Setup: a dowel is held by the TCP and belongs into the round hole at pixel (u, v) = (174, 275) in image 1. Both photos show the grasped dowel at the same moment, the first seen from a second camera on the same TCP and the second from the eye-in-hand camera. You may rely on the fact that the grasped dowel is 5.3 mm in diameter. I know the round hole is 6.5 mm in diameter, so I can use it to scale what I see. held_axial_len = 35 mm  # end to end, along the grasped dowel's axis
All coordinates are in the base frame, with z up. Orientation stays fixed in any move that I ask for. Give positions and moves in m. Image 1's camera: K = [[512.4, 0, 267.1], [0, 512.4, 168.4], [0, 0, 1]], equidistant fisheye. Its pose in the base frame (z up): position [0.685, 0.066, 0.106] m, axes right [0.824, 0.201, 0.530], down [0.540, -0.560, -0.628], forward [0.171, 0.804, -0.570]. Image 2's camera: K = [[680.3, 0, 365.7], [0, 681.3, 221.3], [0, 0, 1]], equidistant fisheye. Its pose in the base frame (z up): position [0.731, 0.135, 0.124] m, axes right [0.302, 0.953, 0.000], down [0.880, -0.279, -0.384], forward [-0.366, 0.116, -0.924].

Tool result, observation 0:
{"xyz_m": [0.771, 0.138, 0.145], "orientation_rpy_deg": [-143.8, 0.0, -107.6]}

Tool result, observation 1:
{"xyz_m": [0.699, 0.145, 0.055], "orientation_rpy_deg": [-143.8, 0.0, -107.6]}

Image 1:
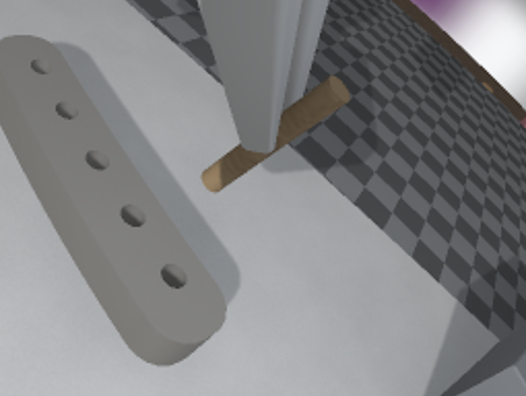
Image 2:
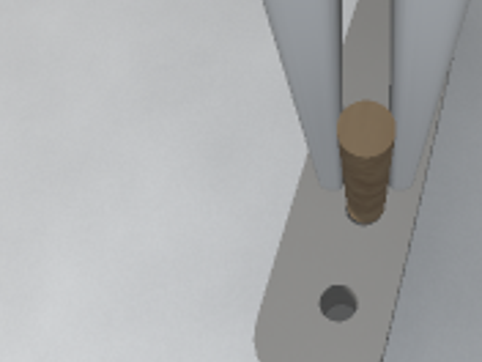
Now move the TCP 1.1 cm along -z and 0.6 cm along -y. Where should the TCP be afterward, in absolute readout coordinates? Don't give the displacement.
[0.699, 0.139, 0.044]
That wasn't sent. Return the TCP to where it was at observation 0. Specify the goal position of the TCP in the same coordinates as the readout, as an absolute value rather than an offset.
[0.771, 0.138, 0.145]
